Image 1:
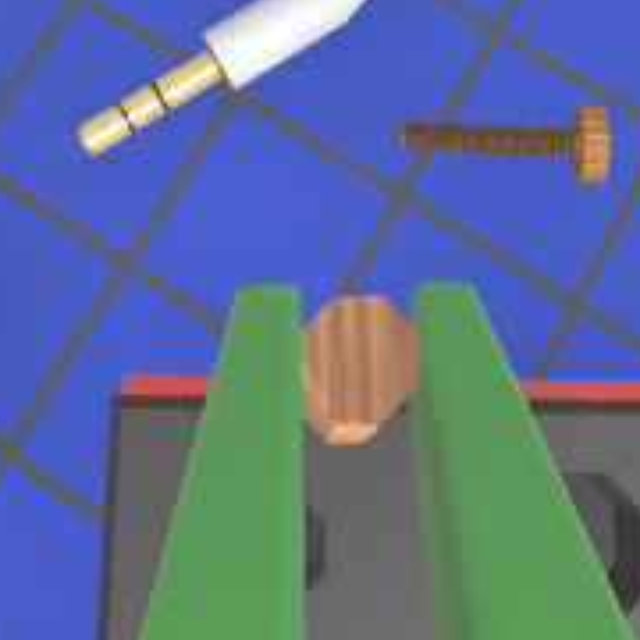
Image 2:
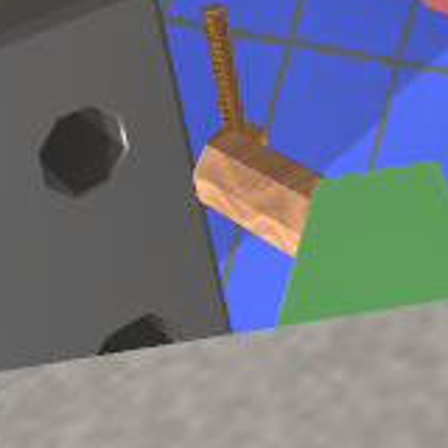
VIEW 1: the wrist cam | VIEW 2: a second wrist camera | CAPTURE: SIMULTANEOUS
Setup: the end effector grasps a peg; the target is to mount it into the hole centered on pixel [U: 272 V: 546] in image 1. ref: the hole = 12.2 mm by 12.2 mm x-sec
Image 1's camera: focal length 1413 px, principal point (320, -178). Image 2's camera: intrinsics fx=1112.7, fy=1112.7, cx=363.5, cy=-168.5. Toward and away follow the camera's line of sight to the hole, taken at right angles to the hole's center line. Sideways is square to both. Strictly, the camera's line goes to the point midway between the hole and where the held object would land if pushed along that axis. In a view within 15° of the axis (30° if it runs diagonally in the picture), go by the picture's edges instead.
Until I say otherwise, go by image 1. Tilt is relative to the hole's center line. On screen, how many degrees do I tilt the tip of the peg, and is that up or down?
4°, up

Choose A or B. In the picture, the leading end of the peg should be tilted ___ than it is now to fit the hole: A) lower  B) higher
B

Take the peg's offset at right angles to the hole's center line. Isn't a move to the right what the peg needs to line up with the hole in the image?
No

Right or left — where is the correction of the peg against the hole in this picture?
Left

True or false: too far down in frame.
False

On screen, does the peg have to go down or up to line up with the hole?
Down
